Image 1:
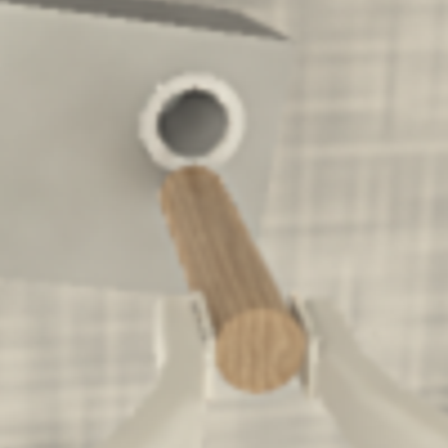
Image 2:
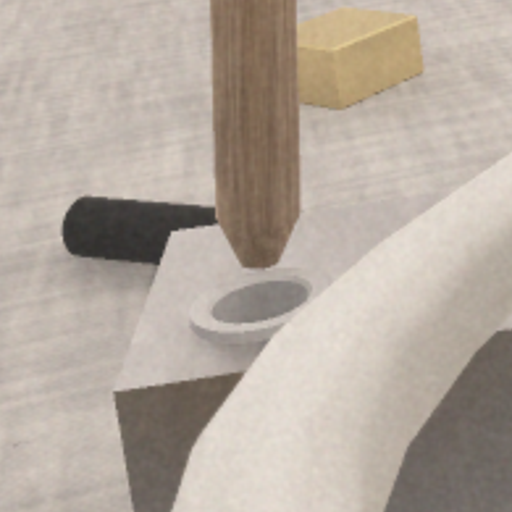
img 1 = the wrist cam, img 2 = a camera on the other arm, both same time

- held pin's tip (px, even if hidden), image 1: (188, 185)
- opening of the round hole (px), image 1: (193, 124)
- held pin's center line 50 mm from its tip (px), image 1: (240, 307)
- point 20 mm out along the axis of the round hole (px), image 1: (228, 156)
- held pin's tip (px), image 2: (259, 261)
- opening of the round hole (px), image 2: (259, 298)
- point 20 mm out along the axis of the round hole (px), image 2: (235, 132)
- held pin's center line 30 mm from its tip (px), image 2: (253, 17)
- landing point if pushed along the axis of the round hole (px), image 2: (260, 265)
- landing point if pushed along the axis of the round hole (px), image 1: (187, 184)
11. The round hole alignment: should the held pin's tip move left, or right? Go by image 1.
right
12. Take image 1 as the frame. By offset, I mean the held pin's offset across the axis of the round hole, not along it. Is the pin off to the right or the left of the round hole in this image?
The left
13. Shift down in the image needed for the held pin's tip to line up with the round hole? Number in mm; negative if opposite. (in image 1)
-9
